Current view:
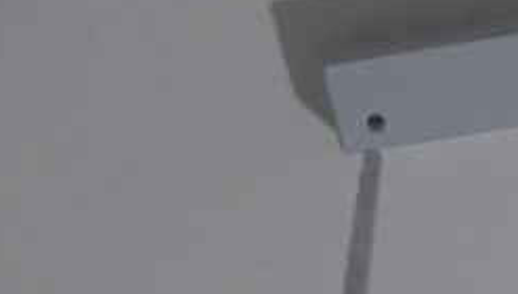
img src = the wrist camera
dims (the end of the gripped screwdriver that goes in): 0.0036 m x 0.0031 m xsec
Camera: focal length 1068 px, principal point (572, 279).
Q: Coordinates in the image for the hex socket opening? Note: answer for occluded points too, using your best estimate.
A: (374, 122)

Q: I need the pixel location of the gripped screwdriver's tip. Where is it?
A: (372, 156)

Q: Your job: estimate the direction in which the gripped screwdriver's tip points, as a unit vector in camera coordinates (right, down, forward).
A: [-0.11, -0.49, 0.86]

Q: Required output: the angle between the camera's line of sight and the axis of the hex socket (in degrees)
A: 20 degrees

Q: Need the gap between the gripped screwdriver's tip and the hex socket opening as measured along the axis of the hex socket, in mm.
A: 24.4 mm

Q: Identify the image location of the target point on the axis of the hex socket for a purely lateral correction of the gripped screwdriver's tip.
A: (364, 168)

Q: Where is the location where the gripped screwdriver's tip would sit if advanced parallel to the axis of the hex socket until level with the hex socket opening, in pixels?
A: (382, 111)

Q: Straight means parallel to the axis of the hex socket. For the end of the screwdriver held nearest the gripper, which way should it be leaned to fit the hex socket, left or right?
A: left

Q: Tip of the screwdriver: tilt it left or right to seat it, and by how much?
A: Right by 2°

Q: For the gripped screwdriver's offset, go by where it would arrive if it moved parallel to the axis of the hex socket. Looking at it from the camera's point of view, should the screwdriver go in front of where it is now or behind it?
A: behind

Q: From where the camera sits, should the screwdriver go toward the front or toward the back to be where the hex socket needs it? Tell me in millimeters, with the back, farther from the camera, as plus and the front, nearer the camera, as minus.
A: +2.7 mm

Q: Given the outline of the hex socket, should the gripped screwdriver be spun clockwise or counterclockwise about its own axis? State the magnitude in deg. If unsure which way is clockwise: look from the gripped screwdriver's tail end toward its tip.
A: Can't tell exactly from this view: probably between 20 degrees clockwise and 10 degrees counterclockwise. A closer look or another angle would help.

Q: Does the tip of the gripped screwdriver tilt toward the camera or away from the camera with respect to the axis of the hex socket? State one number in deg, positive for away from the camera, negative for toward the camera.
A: -1
